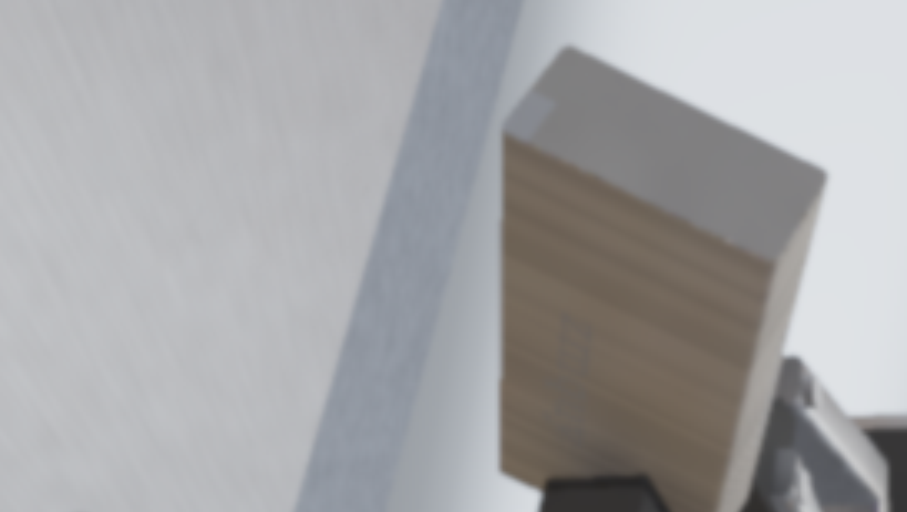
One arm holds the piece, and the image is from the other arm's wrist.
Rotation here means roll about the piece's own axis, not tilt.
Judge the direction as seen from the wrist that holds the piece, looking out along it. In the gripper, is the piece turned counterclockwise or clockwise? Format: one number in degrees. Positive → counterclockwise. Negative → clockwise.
18

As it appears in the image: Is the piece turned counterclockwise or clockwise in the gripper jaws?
clockwise

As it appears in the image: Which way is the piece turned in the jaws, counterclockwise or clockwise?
clockwise

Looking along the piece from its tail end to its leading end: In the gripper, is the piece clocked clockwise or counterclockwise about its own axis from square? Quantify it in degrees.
18° counterclockwise

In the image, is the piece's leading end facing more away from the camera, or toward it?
toward
